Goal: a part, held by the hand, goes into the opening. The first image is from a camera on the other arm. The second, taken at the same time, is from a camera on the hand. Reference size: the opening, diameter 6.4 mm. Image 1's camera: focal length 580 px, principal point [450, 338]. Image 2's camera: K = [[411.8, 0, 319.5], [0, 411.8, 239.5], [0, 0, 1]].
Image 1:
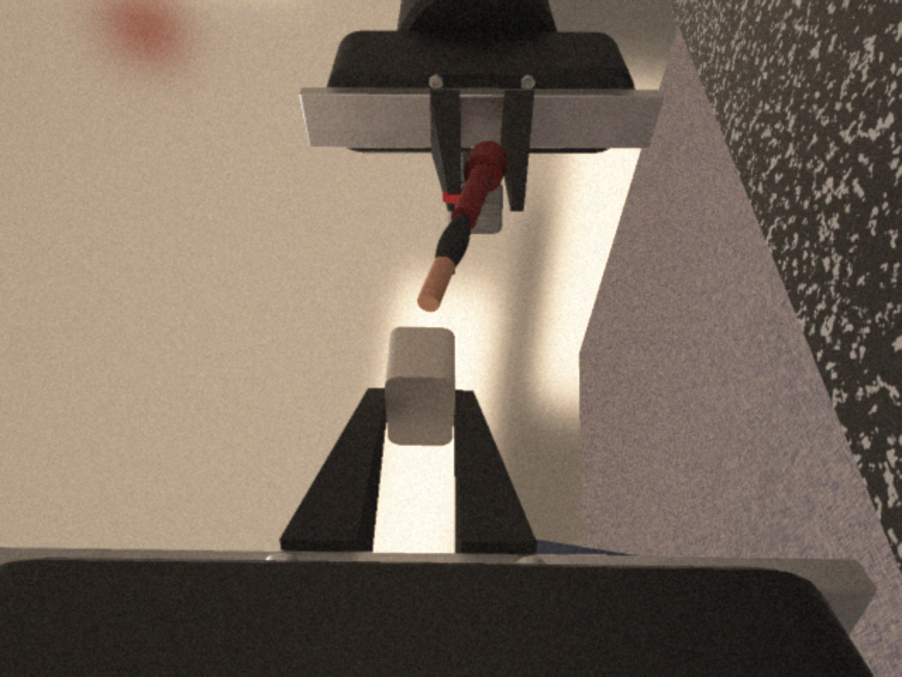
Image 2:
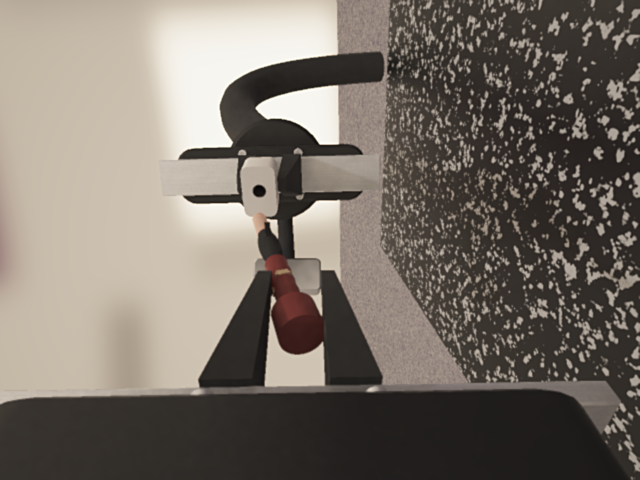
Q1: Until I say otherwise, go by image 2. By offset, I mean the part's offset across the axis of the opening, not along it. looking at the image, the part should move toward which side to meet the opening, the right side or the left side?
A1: the left side
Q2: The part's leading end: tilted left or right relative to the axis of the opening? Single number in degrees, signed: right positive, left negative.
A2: -14
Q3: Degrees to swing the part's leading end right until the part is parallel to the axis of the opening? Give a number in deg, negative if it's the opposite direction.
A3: 14
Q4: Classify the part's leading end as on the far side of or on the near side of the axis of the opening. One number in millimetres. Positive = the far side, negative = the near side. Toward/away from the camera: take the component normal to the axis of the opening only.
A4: 7.0
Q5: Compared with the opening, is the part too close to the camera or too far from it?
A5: Too far
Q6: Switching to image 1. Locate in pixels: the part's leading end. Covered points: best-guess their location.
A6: [428, 303]
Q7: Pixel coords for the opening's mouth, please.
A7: [423, 364]
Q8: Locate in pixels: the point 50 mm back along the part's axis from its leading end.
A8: [470, 202]
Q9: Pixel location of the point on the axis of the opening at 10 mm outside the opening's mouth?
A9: [424, 337]
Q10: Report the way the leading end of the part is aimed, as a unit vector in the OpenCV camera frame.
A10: [-0.24, 0.68, -0.69]
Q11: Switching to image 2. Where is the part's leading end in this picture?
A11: [259, 218]
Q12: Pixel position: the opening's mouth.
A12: [259, 191]
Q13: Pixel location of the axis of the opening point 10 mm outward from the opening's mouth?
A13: [256, 198]
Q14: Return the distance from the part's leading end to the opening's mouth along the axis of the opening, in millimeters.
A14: 14.5 mm
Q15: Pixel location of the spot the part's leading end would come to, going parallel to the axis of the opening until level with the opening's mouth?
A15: [262, 206]
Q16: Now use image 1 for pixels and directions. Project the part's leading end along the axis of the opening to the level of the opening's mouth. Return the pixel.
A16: [426, 342]
